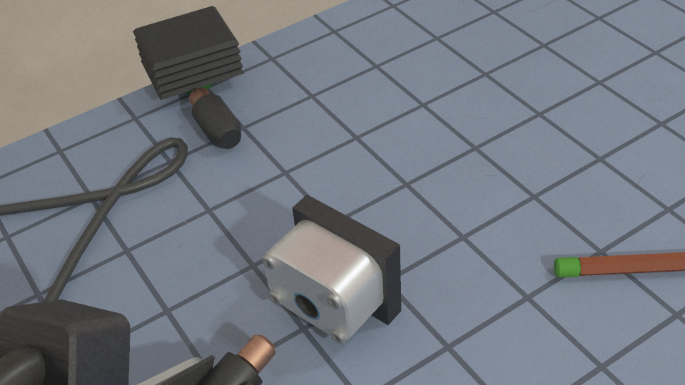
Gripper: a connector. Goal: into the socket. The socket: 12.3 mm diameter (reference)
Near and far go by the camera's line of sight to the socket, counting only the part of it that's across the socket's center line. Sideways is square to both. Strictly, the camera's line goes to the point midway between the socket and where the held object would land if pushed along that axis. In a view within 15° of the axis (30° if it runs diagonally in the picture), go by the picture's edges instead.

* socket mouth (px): (306, 306)
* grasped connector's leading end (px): (267, 341)
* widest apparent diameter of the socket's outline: 29 px
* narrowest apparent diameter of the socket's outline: 12 px
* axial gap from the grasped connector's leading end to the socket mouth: 2.29 cm
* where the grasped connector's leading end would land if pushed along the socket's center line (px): (303, 304)
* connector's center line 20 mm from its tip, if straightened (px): (233, 375)

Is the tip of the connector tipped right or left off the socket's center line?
left

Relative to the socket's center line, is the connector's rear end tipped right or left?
right

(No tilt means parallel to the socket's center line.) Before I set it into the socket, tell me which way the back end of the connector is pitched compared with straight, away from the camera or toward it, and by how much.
Away from the camera by 7°

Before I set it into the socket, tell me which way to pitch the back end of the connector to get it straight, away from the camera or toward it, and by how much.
Toward the camera by 7°
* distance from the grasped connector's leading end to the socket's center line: 0.15 cm
